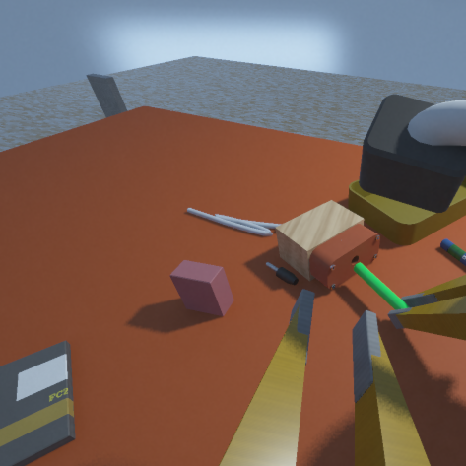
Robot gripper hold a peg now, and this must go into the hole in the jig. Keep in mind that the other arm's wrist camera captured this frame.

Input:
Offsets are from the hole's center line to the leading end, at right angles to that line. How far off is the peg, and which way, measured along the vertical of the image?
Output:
3.7 mm toward the bottom

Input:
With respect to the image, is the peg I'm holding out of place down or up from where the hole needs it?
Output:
down

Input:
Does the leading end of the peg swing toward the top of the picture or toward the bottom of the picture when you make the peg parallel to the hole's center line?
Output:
Down

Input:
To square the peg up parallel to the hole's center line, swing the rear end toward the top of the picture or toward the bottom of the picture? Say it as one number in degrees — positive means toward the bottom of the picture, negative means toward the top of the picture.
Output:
-6.8

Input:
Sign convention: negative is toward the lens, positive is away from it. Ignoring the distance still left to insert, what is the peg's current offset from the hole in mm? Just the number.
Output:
-2.8

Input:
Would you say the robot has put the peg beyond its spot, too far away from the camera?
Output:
No
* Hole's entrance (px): (355, 260)
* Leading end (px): (356, 266)
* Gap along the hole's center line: 6.6 mm
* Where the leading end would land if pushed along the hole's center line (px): (351, 262)
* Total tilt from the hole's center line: 8.5 deg
